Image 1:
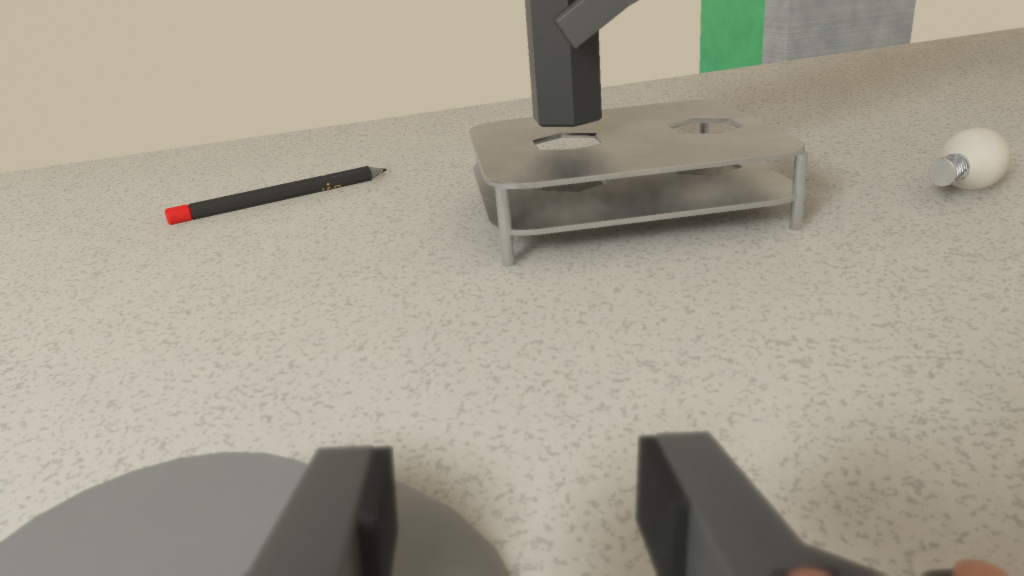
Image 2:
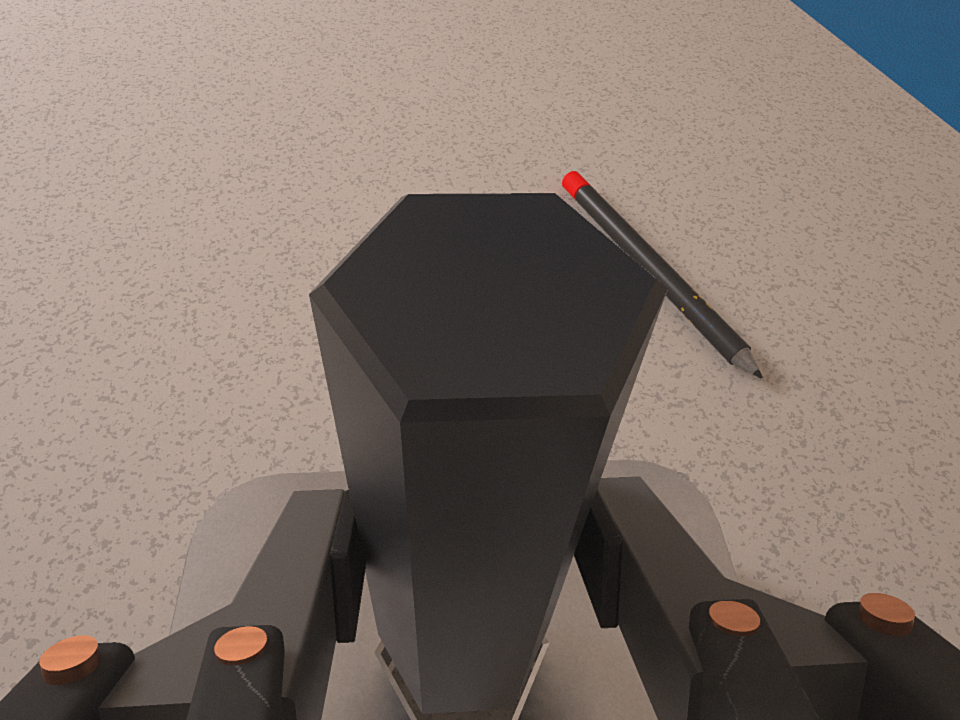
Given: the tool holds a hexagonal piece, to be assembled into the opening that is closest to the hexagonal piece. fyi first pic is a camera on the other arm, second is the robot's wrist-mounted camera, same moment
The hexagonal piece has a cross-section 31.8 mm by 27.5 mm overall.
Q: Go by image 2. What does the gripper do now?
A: It's lined up and straight, so guide it straight in.
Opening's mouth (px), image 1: (568, 140)
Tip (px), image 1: (567, 120)
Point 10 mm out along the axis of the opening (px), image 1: (567, 118)
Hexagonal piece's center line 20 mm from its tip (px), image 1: (564, 73)
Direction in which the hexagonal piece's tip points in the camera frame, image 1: [0.08, 0.91, 0.42]
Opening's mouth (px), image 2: (462, 647)
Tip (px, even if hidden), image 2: (464, 632)
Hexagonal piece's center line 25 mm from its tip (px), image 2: (468, 578)
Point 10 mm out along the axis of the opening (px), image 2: (463, 630)
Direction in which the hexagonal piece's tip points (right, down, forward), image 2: [-0.04, 0.65, 0.76]
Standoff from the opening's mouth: 9 mm
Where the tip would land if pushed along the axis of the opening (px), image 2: (463, 647)
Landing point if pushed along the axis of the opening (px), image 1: (568, 140)
